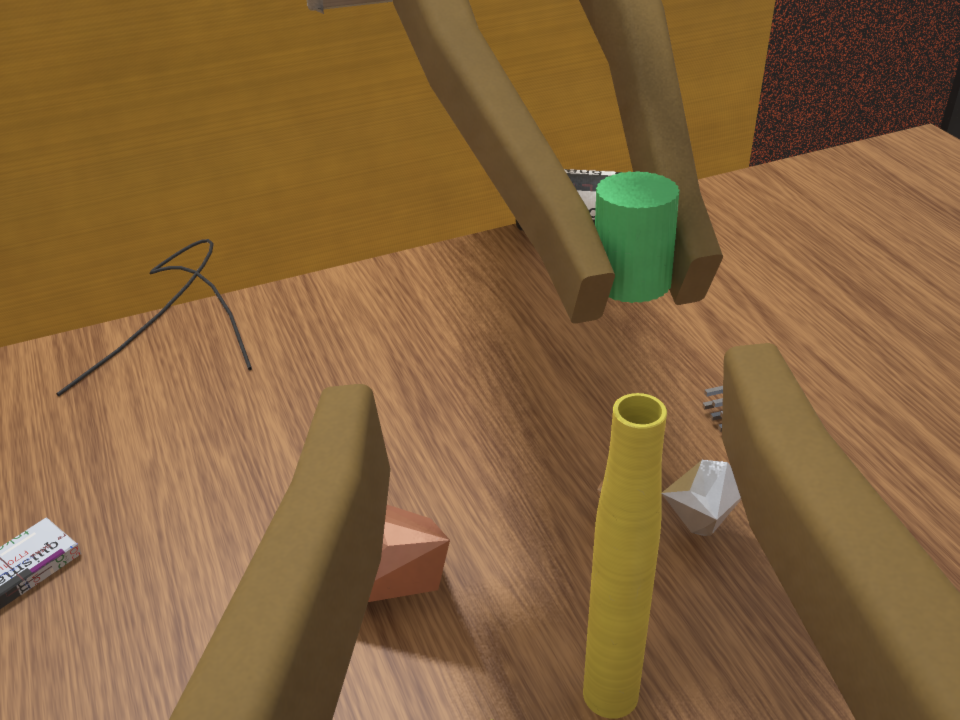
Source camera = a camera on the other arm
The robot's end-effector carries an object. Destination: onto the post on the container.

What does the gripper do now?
Tilt the object's tail end 2.5 degrees toward the viewer, pivoting on its bottom. Move the object 5.2 mm to the right and 4.3 mm toward the viewer. Then slide it straight on.
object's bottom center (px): (631, 282)
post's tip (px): (640, 409)
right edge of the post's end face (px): (666, 412)
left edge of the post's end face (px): (613, 407)
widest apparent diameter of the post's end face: 54 px
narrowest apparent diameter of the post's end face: 35 px
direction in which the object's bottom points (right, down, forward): [0.04, 0.81, 0.58]
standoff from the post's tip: 38.4 mm
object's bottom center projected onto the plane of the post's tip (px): (621, 397)
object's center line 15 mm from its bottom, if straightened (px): (636, 230)
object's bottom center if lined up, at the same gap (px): (652, 293)
